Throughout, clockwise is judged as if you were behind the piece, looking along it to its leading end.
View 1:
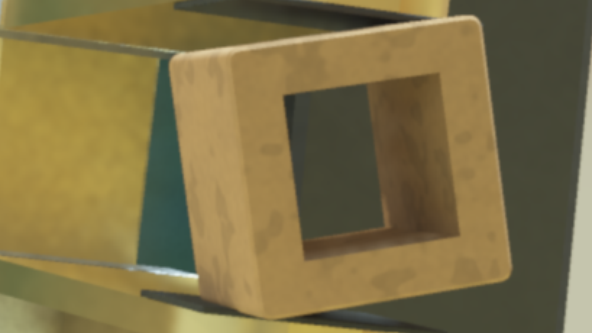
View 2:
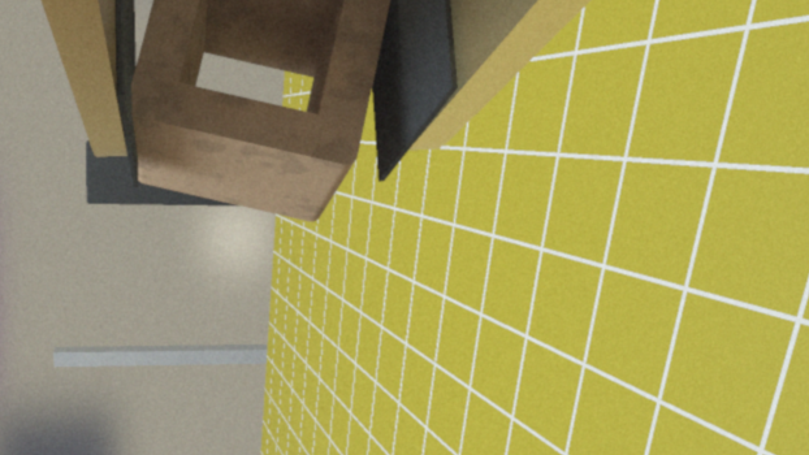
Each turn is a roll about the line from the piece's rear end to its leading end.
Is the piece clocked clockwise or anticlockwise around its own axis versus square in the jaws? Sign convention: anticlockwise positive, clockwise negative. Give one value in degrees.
-15
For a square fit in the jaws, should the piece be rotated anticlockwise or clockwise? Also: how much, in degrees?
anticlockwise, 15 deg
